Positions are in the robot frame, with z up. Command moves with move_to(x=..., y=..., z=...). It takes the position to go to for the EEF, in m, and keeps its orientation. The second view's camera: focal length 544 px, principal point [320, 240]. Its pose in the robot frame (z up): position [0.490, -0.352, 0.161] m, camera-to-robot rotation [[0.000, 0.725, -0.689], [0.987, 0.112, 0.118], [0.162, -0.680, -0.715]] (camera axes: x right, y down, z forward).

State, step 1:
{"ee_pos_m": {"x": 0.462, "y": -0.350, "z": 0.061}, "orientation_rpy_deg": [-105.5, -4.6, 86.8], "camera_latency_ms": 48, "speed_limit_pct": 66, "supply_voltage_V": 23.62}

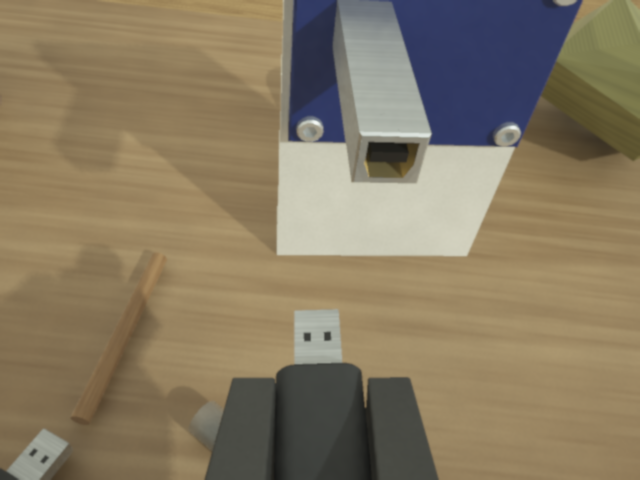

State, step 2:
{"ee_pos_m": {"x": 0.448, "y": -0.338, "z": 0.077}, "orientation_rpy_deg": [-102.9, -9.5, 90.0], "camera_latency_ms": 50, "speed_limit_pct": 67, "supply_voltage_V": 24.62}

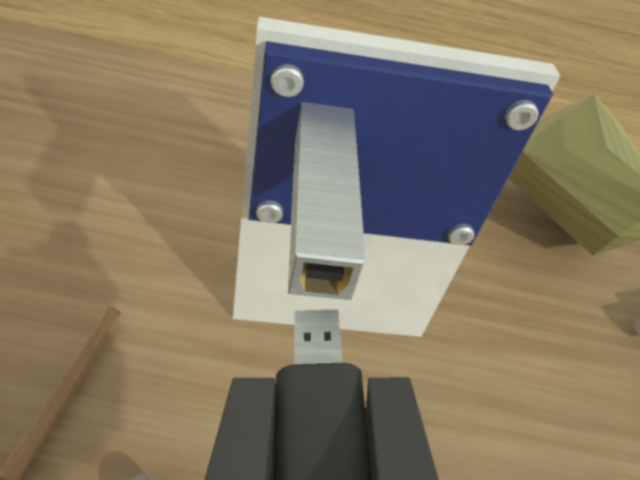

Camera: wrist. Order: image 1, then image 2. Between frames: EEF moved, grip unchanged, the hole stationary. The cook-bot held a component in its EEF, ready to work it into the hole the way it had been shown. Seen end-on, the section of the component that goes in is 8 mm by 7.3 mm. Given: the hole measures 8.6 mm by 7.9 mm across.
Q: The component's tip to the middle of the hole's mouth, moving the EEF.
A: move_to(x=0.447, y=-0.338, z=0.087)

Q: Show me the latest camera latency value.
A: 50 ms
